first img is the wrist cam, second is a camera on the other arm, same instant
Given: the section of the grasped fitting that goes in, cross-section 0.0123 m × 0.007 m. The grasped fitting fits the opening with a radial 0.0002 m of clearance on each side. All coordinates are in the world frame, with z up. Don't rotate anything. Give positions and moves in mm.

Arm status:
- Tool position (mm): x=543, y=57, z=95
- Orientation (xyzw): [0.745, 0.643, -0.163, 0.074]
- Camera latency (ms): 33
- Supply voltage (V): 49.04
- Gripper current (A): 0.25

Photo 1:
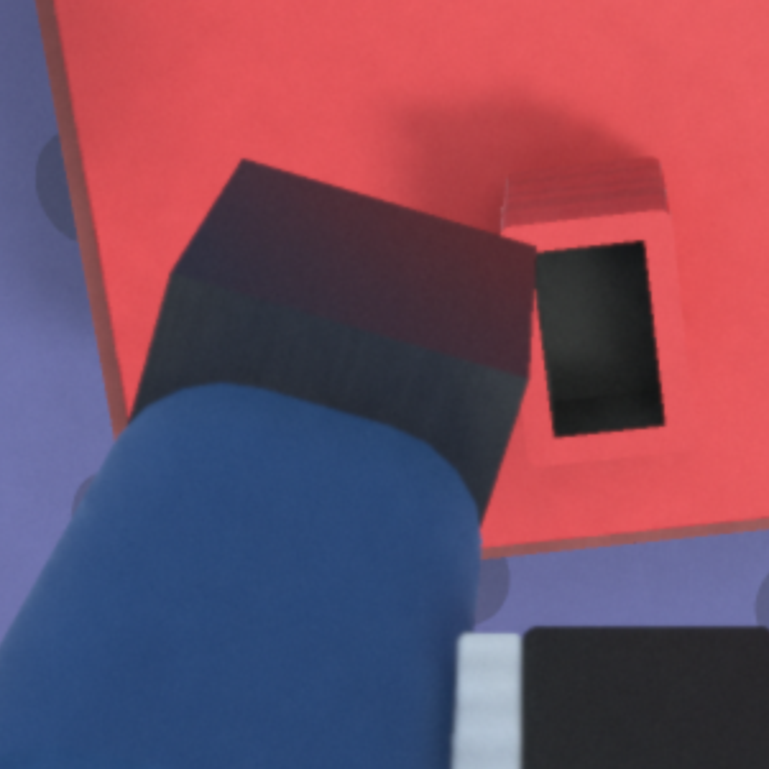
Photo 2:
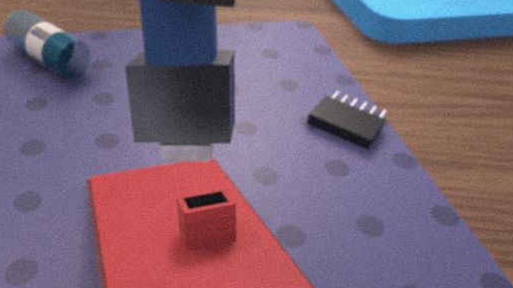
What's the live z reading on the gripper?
95
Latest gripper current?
0.25 A
